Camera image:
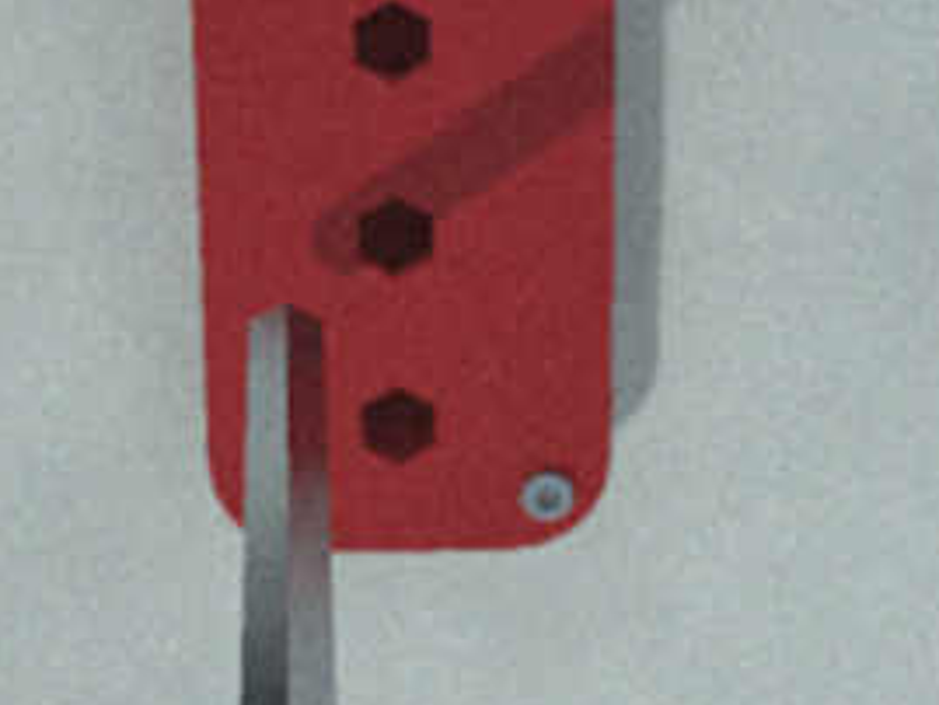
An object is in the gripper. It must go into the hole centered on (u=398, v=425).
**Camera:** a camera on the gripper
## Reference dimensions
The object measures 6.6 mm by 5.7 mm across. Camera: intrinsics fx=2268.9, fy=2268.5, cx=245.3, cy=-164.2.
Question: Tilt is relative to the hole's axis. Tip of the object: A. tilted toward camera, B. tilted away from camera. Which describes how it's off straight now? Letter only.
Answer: A
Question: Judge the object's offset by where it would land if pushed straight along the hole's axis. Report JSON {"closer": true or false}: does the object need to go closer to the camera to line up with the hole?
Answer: {"closer": false}
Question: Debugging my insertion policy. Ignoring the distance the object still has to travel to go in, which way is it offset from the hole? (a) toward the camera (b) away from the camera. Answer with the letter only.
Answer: a
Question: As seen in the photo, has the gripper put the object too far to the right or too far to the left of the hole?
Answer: It has put it too far to the left.
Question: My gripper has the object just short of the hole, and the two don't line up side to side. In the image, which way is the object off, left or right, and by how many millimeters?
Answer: Left, 8.7 mm
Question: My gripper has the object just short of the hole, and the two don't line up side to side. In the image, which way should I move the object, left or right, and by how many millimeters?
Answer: Right, 8.7 mm
